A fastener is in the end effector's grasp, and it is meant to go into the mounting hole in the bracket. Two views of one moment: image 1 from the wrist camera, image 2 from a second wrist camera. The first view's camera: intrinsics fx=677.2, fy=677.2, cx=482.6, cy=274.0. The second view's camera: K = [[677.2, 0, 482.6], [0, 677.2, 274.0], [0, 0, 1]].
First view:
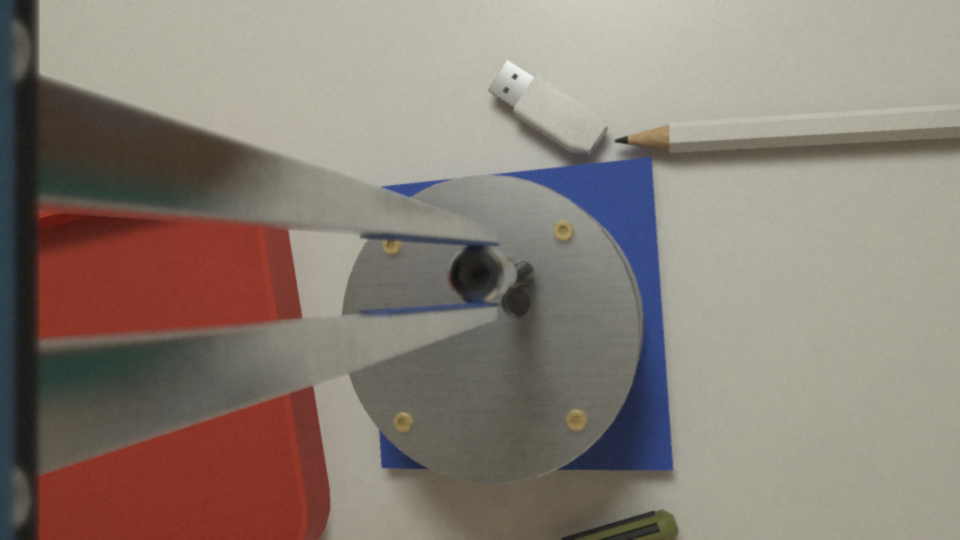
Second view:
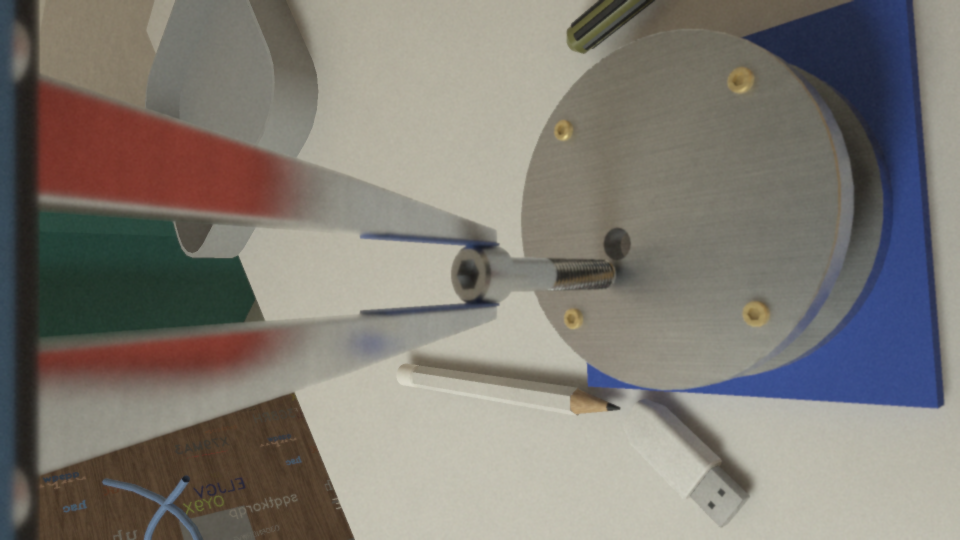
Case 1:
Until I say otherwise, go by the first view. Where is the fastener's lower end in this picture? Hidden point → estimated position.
(521, 274)
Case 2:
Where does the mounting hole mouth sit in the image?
(515, 302)
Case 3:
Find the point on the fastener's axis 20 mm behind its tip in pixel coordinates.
(504, 274)
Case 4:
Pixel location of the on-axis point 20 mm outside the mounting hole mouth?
(498, 305)
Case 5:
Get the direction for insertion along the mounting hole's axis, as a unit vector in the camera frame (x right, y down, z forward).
[0.26, 0.00, 0.97]
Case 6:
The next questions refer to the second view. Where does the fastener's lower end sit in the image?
(603, 274)
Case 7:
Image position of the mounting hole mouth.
(616, 243)
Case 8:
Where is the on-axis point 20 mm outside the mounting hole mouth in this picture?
(568, 241)
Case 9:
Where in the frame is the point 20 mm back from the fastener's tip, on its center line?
(553, 274)
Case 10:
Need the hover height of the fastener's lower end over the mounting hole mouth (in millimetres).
2.7
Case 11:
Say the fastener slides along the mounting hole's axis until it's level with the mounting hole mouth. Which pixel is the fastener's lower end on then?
(610, 274)
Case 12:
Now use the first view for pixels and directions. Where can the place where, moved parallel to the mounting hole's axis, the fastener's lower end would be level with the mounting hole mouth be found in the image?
(523, 274)
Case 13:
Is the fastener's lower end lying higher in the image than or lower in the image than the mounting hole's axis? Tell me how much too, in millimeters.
7.9 mm higher
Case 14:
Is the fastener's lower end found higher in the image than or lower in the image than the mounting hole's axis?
Higher
